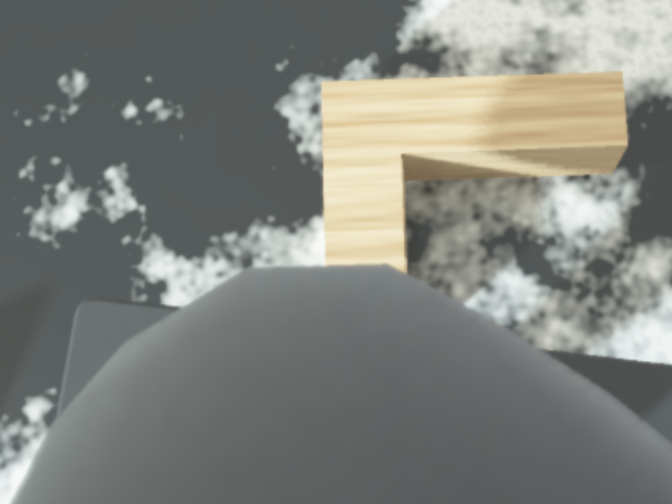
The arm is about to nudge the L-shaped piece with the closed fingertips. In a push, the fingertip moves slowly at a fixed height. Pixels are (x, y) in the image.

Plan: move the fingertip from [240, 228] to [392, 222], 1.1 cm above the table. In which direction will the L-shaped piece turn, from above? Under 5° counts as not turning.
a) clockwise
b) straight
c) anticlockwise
c
